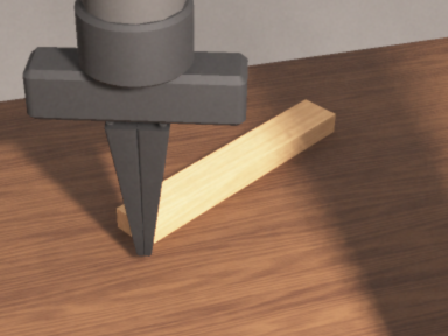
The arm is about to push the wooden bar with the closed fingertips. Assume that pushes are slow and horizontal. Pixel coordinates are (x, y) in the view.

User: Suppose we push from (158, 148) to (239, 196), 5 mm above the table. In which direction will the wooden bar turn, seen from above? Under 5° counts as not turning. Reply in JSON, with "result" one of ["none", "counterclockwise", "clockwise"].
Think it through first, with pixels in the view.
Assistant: In the view, it goes mostly right.
The center of mass is at (233, 167).
The push's line passes below the center of mass.
Pushing right, below the center of mass, turns it counterclockwise.
Answer: {"result": "counterclockwise"}
